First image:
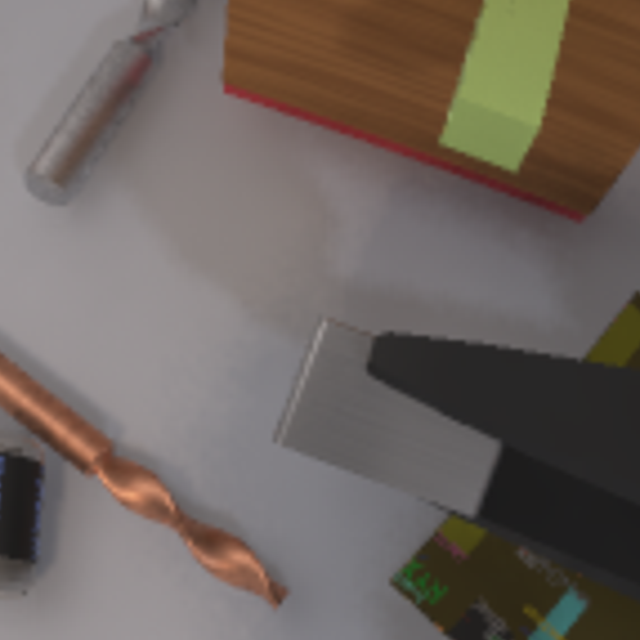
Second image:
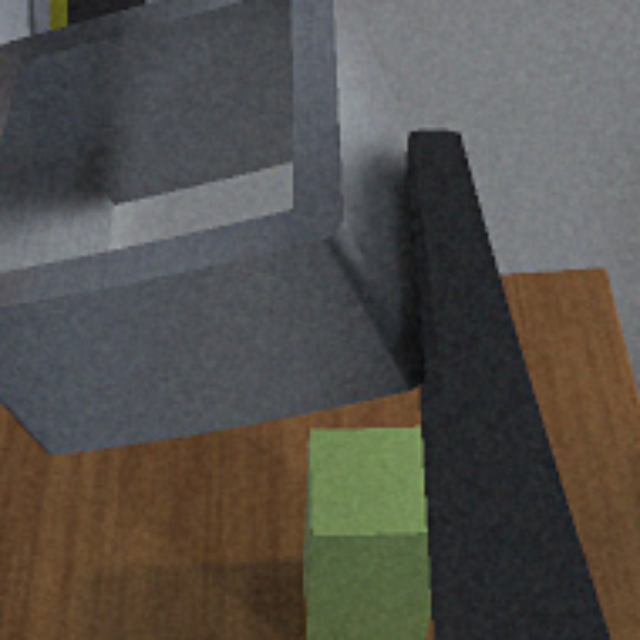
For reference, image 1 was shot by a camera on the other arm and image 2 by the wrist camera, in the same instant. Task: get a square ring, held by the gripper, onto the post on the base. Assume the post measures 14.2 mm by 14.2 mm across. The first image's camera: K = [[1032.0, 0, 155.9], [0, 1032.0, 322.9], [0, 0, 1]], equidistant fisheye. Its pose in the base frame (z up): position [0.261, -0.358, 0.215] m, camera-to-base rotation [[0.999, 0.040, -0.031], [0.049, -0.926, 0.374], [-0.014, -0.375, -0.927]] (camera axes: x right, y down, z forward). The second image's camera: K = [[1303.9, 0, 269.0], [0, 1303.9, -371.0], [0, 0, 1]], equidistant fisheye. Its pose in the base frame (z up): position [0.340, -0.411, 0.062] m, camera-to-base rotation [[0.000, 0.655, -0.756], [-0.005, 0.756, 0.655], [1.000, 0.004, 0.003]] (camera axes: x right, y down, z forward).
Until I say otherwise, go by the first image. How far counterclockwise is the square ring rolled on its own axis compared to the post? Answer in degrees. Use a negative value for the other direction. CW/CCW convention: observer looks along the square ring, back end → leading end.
-1
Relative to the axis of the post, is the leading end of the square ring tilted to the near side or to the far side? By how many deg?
near side, 21°
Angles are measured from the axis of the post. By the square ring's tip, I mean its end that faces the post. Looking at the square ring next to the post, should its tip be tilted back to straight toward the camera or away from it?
Its tip should be tilted back away from the camera.
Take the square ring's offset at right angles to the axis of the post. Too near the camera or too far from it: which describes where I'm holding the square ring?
Too far from it.
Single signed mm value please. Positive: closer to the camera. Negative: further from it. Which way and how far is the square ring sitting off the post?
-14.8
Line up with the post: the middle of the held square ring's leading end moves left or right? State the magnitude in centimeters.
right, 0.15 cm
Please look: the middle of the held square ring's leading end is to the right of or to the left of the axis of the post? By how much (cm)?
left, 0.15 cm
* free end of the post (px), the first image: [488, 135]
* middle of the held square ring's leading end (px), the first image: [411, 354]
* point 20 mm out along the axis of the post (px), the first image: [459, 233]
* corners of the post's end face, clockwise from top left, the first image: [458, 97], [539, 128], [515, 172], [439, 143]
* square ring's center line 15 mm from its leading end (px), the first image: [379, 440]
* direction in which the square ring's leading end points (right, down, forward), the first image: [0.35, -0.94, -0.02]
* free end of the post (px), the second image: [377, 480]
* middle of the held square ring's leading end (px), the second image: [233, 278]
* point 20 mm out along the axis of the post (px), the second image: [390, 377]
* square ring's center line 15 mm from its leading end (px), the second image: [164, 169]
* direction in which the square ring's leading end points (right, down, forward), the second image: [0.36, 0.87, 0.34]
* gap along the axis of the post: 3.59 cm
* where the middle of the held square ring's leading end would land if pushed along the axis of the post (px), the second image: [237, 481]
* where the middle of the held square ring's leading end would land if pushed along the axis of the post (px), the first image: [466, 179]
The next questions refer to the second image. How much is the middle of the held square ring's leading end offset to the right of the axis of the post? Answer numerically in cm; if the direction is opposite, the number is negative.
-1.49
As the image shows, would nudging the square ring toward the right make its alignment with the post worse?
No
